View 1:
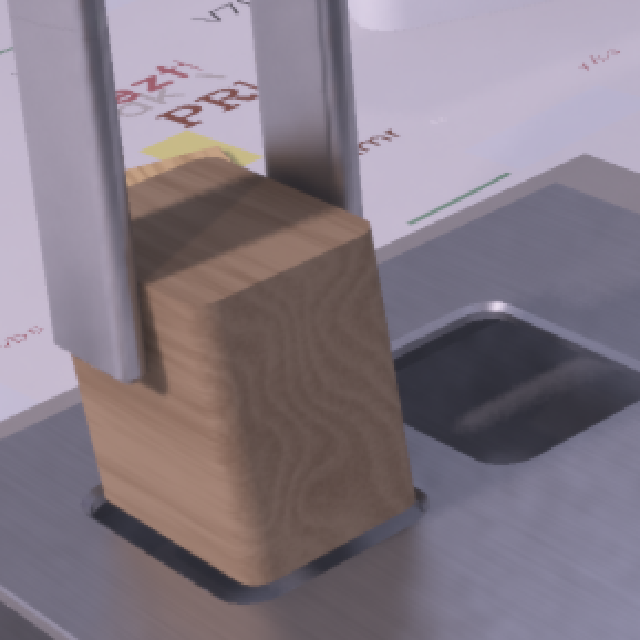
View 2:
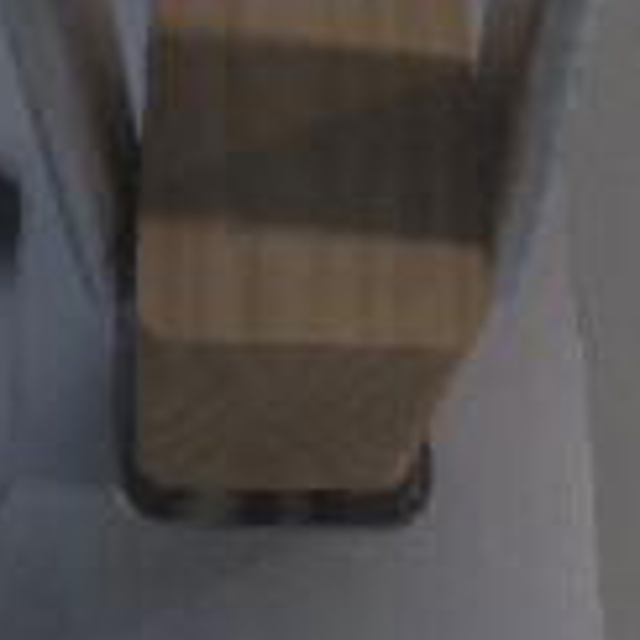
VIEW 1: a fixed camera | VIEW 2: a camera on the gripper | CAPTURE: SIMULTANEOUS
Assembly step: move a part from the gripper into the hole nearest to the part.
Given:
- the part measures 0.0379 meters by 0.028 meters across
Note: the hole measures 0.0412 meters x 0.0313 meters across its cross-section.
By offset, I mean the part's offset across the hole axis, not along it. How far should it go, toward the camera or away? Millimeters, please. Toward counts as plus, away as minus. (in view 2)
+1.4 mm

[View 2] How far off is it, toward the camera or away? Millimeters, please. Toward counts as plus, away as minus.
-1.4 mm

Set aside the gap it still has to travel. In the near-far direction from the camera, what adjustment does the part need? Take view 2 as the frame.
Move it nearer the camera.
